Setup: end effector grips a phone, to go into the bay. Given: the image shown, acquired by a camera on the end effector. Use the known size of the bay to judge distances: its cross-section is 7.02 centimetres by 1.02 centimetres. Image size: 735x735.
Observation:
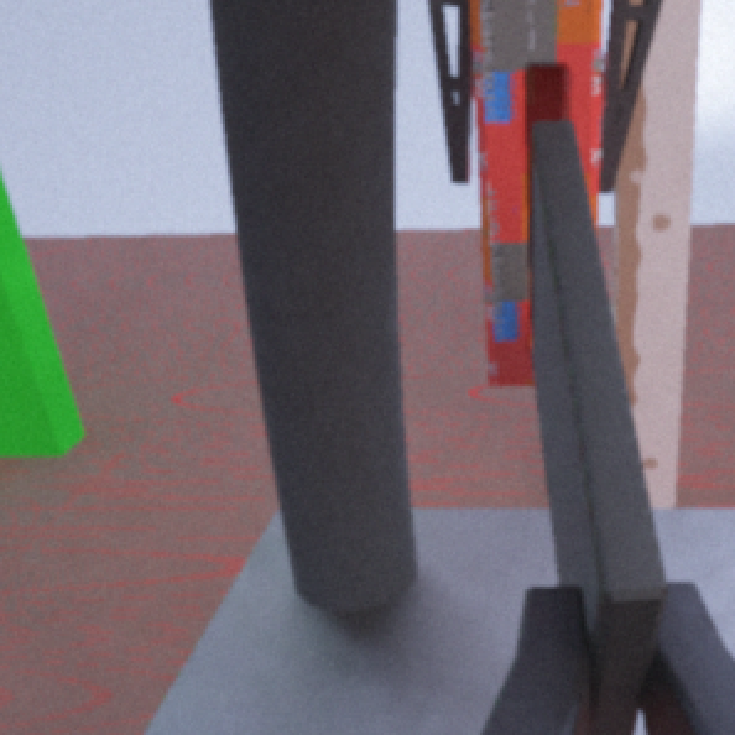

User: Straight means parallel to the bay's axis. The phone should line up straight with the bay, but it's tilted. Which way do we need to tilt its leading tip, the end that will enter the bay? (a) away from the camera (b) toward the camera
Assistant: a

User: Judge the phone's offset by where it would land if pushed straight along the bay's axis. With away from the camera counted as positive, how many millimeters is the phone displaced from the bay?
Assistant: 4 mm
